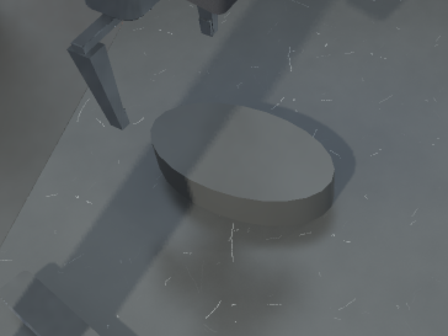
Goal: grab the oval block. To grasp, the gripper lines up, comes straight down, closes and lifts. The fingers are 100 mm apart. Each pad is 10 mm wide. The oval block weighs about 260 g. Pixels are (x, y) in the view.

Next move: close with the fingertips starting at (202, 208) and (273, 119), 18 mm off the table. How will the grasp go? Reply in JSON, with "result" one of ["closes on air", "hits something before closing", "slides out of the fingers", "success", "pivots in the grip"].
{"result": "success"}
